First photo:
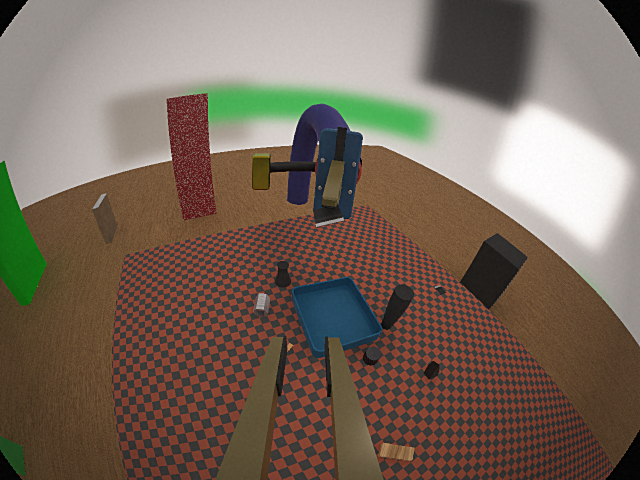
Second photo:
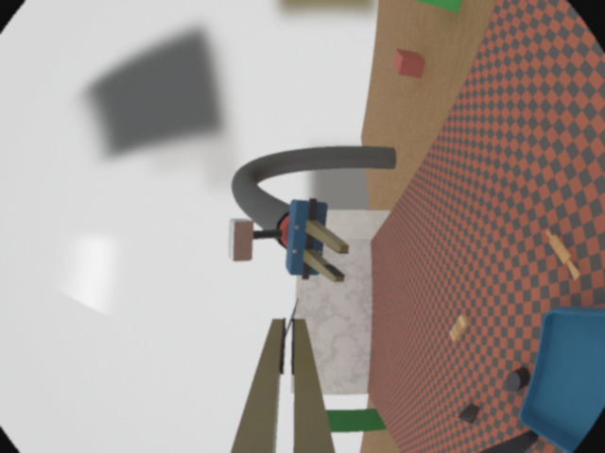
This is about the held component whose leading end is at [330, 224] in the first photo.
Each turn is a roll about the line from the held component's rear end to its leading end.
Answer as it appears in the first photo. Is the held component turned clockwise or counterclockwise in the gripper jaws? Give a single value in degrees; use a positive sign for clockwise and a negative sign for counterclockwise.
-18
